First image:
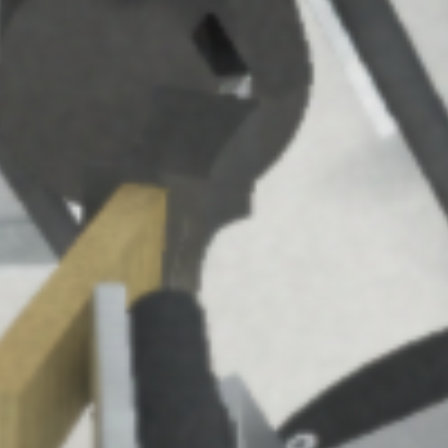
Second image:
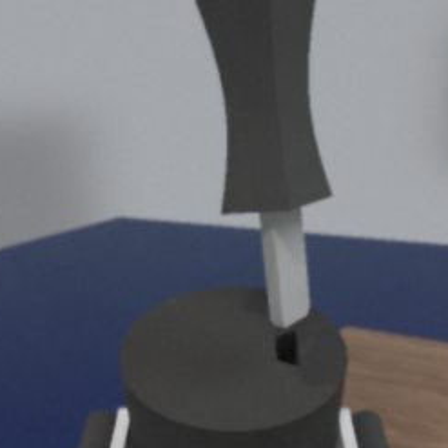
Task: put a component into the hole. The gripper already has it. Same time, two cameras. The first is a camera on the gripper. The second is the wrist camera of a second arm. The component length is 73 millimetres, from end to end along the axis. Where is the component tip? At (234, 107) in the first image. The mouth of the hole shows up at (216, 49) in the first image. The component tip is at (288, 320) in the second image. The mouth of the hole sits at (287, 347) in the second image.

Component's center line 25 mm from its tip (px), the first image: (176, 190)
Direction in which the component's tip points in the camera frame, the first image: [0.27, -0.38, 0.89]
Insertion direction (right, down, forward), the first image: [-0.03, -0.61, 0.79]
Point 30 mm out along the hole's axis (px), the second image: (302, 124)
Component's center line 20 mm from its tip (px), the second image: (272, 153)
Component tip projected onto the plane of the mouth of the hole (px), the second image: (286, 360)
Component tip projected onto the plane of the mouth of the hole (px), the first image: (227, 72)
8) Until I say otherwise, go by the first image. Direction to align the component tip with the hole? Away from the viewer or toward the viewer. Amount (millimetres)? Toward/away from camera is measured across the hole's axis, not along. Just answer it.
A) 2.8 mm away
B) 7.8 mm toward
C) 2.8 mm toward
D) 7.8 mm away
C
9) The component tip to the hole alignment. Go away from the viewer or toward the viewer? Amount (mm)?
Toward, 2.8 mm
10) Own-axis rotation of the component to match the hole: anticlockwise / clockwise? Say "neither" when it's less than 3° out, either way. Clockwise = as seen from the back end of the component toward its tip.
Anticlockwise
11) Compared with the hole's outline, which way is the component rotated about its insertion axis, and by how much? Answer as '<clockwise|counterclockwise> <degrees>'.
clockwise 32
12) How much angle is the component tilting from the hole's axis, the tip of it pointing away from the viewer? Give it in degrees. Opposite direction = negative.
18
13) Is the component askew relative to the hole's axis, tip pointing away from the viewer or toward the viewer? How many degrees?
Away, 18°
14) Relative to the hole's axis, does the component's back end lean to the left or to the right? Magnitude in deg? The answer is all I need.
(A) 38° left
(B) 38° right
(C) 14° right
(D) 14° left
D
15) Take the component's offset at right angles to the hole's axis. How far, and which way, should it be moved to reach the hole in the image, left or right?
0.6 mm left
